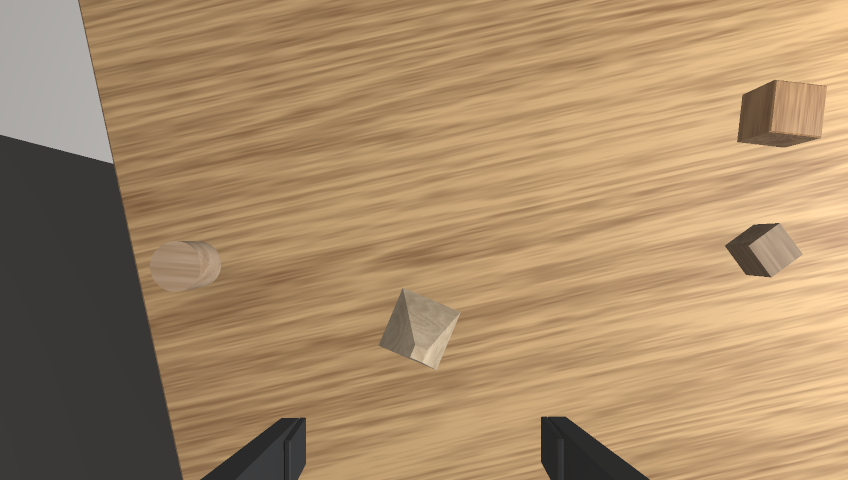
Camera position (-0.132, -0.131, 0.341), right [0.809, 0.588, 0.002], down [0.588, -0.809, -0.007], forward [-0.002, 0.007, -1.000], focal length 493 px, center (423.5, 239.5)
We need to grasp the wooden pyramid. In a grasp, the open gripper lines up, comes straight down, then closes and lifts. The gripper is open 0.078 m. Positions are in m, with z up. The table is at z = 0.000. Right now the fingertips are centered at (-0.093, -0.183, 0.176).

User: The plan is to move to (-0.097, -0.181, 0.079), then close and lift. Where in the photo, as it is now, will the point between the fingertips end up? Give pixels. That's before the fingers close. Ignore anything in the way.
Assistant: (420, 359)

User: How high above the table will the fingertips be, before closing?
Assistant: 0.079 m

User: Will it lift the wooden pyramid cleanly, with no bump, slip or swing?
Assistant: No.

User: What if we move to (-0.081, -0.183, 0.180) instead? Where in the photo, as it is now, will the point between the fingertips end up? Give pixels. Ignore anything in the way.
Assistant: (454, 467)

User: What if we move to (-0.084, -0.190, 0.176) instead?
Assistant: (434, 471)
